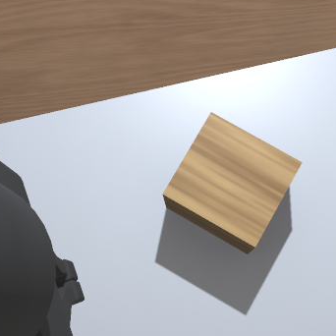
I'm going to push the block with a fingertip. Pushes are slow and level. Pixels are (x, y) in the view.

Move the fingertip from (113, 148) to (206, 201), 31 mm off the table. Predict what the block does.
It slides, and turns counterclockwise by about 30° (seen from above).
